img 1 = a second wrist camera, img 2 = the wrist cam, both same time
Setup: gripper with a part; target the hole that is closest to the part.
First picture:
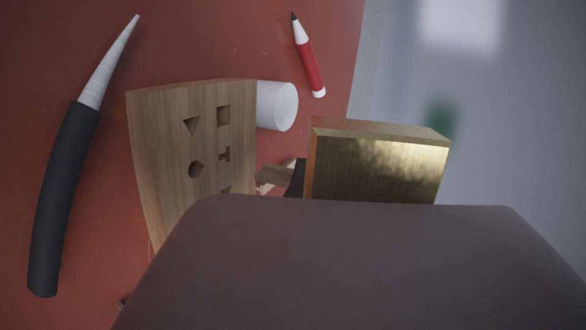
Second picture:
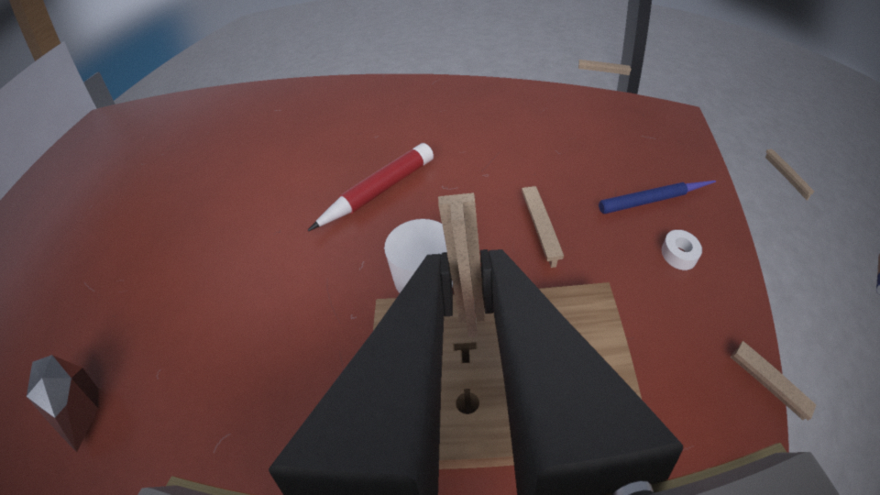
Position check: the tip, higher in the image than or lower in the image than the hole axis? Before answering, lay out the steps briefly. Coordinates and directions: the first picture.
Tip at [259, 173], hole at [224, 156]
Gap along the axis ≈ 23.8 mm
Pushed straight in, it lands at [223, 162]
Its miss has a component of 6.8 px toward the bottom of the picture
Scale that way ≈ 1.87 px/mm
Offset = 6.8 / 1.87 = 3.6 mm
Answer: lower

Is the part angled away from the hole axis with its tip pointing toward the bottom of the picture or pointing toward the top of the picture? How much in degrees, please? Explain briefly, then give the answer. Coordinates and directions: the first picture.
Tip at [259, 173]
10 mm back along its center line: [277, 178]
If it were straight, that would be at [277, 178]
The difference has a component of 0.7 px toward the top of the picture
At about 2.13 px/mm, that's 0.7 / 2.13 = 0.3 mm
Its rear end leans asin(0.3 / 10) = 2° that way, so its tip points toward the bottom of the picture
Answer: 2 degrees down
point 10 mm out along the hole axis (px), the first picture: [239, 160]
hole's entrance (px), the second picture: [465, 352]
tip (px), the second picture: [472, 325]
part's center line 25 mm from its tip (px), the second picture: [467, 284]
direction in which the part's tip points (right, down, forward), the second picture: [0.14, 0.66, 0.74]
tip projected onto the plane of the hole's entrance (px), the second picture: [473, 355]
